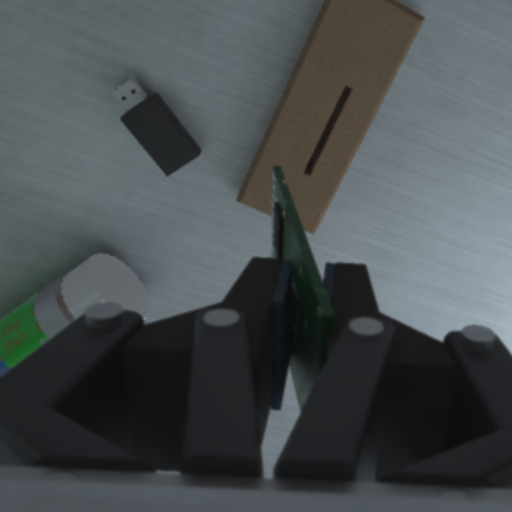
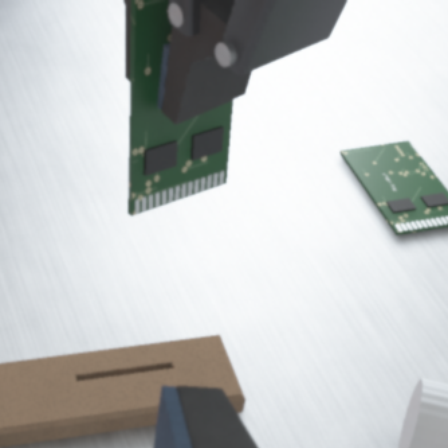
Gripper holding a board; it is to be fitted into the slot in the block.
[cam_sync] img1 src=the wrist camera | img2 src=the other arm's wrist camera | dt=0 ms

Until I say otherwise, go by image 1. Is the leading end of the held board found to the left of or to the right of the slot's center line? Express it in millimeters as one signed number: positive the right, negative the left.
-13.0
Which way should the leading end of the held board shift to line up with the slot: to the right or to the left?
right
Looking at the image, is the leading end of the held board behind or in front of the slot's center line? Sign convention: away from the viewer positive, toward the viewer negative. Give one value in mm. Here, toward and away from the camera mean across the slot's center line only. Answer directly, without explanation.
2.1
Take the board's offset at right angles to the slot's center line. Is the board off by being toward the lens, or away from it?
Away from the lens, 2.1 mm.
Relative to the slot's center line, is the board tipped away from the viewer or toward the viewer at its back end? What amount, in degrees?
5° away
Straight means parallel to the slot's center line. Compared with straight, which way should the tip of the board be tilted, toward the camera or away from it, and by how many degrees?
Away from the camera, 5°
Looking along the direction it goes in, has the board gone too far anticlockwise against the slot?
Yes
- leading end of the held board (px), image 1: (275, 231)
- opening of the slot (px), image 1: (327, 132)
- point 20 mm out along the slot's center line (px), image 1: (329, 150)
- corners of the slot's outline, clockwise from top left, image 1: (345, 85), (352, 89), (309, 175), (303, 172)
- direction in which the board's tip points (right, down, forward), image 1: [-0.27, -0.54, 0.80]
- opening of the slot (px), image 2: (124, 371)
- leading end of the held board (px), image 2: (178, 199)
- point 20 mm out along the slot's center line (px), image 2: (128, 325)
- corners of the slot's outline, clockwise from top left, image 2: (75, 375), (171, 362), (173, 367), (76, 380)
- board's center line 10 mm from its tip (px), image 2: (180, 160)
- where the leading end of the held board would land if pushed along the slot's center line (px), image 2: (156, 394)
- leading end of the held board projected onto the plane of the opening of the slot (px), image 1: (285, 137)
